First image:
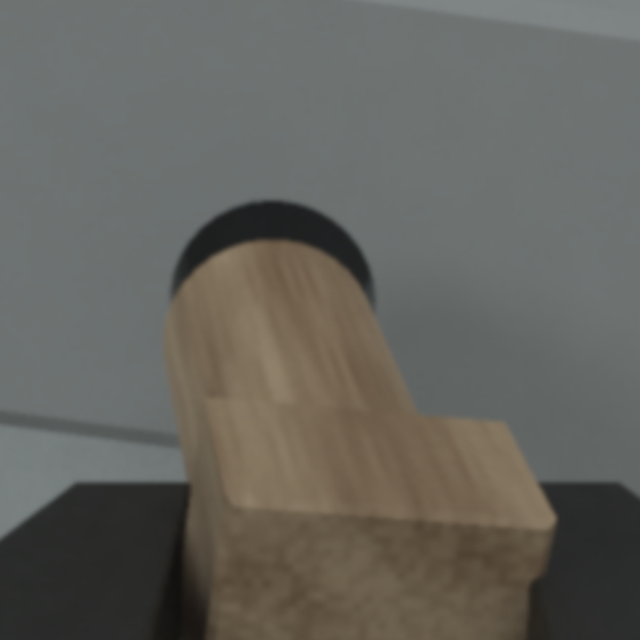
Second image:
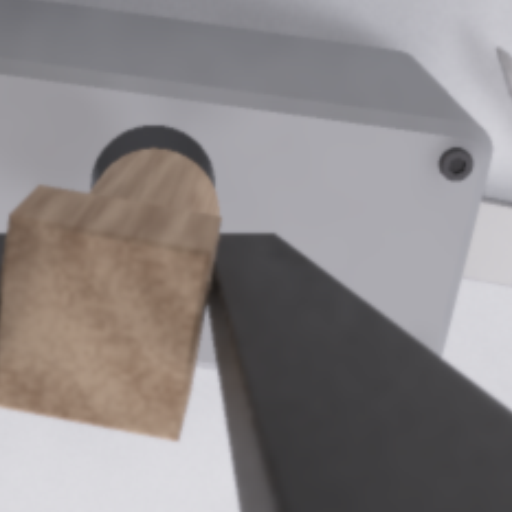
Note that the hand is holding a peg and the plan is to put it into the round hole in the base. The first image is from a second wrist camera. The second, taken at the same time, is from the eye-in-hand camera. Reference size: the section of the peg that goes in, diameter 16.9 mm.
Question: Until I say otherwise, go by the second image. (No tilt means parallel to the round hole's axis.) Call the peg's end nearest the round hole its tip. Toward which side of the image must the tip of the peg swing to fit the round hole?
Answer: Left

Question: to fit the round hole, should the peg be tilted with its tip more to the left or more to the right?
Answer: left

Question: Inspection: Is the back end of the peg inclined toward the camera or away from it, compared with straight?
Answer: The back end is inclined 6.9° toward the camera.

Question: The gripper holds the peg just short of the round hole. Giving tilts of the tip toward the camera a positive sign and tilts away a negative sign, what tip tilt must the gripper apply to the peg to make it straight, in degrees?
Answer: +6.9°
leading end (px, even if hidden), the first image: [266, 333]
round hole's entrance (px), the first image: [272, 302]
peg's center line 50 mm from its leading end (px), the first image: [357, 623]
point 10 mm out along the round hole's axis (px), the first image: [268, 332]
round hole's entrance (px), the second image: [152, 185]
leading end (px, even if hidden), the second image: [156, 209]
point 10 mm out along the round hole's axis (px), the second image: [155, 208]
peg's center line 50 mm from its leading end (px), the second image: [101, 317]
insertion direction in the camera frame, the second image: [0.00, -0.36, 0.93]
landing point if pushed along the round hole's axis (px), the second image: [154, 185]
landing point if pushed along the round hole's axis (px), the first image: [270, 302]

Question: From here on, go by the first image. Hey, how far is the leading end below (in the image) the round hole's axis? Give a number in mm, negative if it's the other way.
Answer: 0.0

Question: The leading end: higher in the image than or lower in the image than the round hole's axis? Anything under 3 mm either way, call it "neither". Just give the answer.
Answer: neither
